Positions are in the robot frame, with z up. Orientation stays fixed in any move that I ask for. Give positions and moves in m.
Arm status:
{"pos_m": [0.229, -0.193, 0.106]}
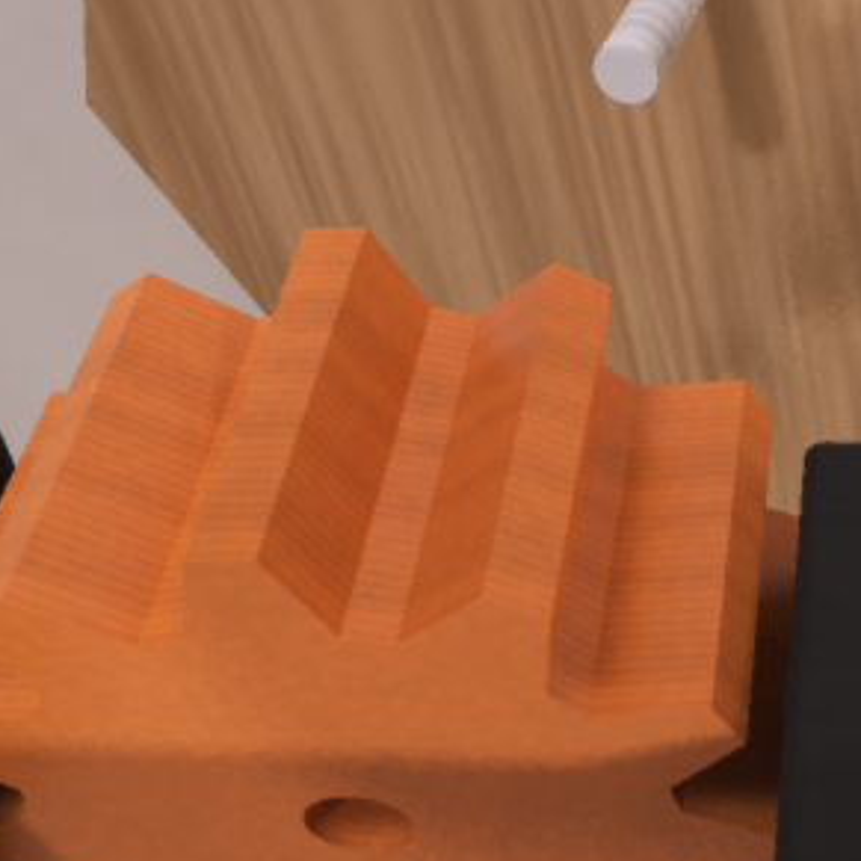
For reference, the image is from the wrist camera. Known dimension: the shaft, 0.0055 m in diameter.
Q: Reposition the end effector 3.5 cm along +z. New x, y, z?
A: [0.229, -0.193, 0.141]
